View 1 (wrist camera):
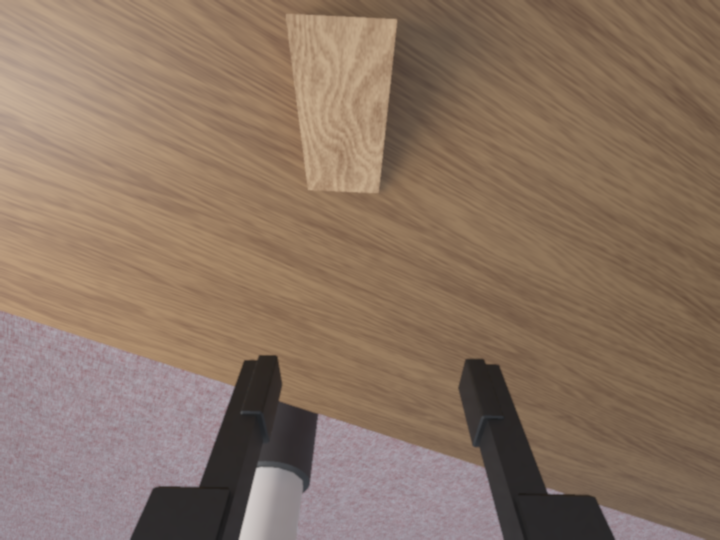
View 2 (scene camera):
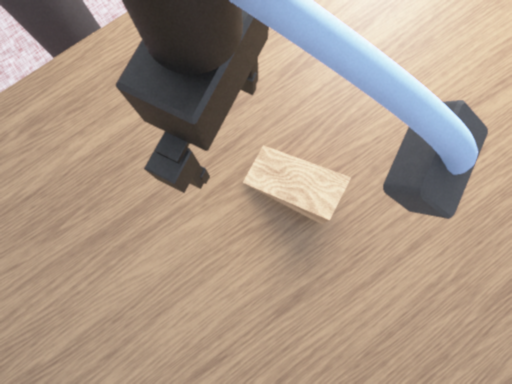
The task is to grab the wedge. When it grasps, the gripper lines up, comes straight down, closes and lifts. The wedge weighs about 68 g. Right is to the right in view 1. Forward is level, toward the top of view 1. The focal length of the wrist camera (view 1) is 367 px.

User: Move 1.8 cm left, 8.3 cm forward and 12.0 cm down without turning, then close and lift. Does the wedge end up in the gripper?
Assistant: Yes.

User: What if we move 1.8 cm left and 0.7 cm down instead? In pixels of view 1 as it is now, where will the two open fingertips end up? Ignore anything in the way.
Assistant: (238, 356) and (412, 359)

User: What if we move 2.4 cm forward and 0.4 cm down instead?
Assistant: (274, 316) and (469, 319)

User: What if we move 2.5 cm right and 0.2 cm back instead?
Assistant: (346, 373) and (526, 377)

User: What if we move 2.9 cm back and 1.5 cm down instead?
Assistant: (294, 386) and (444, 389)
